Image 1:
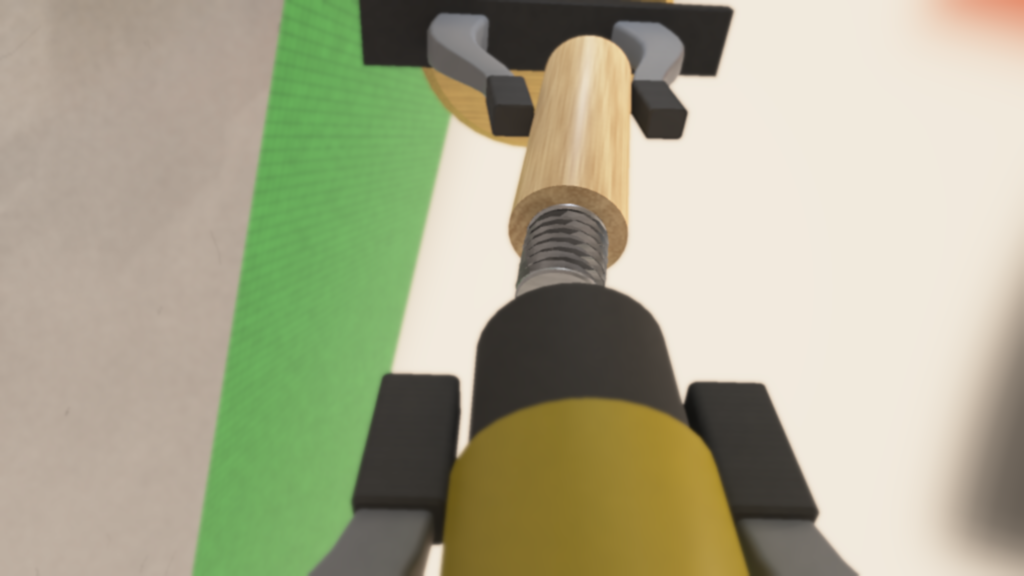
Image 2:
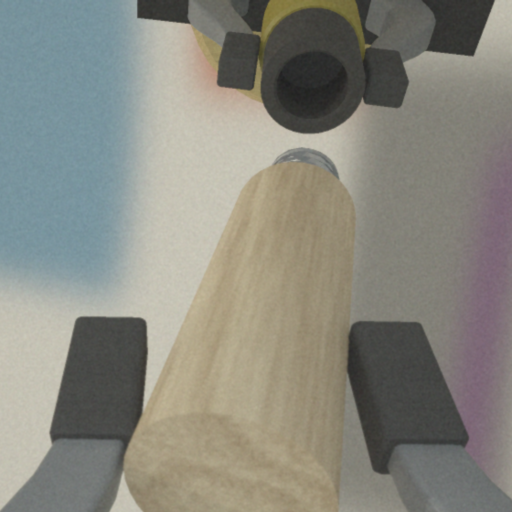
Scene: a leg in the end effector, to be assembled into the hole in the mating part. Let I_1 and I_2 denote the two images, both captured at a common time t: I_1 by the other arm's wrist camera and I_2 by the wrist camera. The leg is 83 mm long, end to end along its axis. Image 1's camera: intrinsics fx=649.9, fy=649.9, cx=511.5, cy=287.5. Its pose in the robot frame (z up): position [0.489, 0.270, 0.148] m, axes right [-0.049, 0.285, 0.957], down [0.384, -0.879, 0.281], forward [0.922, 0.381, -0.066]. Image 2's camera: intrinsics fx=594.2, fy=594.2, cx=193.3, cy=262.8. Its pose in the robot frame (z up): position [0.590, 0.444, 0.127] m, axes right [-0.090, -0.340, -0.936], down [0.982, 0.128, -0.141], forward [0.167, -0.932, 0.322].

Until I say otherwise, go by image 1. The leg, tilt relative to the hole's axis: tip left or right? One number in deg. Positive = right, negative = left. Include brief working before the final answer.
Tip at x=558, y=304
50 mm back along its center line: x=578, y=146
If it were straight, that would be at x=548, y=174
The difference has a component of 31.9 px right
At about 4.39 px/mm, that's 31.9 / 4.39 = 7.3 mm
Its tail end leans asin(7.3 / 50) = 8° that way, so its tip points left
Answer: -8

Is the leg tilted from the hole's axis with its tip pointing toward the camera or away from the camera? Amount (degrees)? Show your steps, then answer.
Tip at x=558, y=304
50 mm back along its center line: x=578, y=146
If it were straight, that would be at x=548, y=174
The difference has a component of 27.0 px toward the camera
At about 4.03 px/mm, that's 27.0 / 4.03 = 6.7 mm
Its tail end leans asin(6.7 / 50) = 8° that way, so its tip points away from the camera
Answer: away, 8°

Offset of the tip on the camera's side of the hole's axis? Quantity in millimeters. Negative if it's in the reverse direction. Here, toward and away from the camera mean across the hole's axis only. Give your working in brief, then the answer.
Image 1: tip at x=558, y=304, hole at x=570, y=360
Image 2: tip at x=303, y=180, hole at x=312, y=87
Let g be the gap along the axis, d the offset away from image 1's camera, and s the offset to the right in image 1
s ≈ -1.1 mm
In image 1 it looks 9.6 mm out along the axis: 0.67 g - 0.74 d - 0.01 s = 9.6
In image 2 it looks 19.4 mm out along the axis: 0.41 g + 0.85 d - 0.32 s = 19.4
Solving: g = 25.5 mm, d = 10.1 mm
Answer: -10.1

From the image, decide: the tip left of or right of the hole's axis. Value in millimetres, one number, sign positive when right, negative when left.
-1.1
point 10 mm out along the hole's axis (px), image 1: x=565, y=312
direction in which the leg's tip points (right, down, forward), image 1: [-0.14, 0.69, -0.71]
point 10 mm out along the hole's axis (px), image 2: x=312, y=106
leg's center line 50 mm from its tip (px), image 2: x=271, y=311
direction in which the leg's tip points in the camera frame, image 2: [0.25, -0.50, 0.83]
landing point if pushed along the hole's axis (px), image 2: x=303, y=125
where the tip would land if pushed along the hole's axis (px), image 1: x=566, y=414
